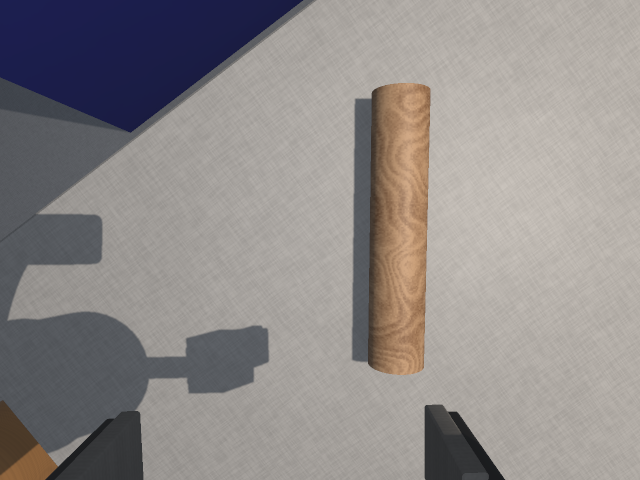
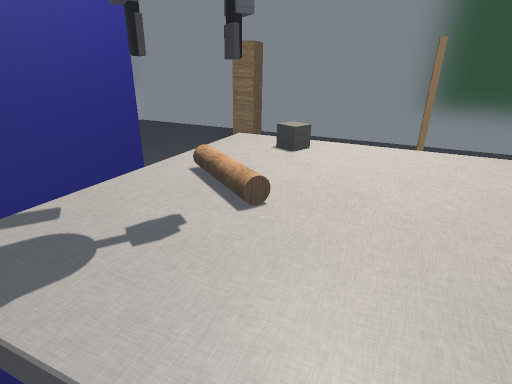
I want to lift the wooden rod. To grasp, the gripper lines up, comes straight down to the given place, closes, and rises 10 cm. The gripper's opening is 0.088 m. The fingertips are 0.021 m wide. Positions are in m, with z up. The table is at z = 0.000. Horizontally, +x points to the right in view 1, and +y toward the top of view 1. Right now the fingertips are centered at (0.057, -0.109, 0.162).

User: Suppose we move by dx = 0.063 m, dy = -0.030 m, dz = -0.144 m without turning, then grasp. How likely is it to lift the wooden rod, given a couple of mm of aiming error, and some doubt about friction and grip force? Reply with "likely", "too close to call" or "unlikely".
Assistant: likely

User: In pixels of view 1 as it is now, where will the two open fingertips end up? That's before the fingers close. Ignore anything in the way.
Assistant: (330, 364) and (459, 362)

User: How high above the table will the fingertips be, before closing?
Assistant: 0.017 m

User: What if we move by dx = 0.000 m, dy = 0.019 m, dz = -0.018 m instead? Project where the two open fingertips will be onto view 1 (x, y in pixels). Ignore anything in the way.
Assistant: (163, 366) and (411, 360)

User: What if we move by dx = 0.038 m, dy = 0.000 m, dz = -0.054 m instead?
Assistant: (280, 376) and (476, 372)
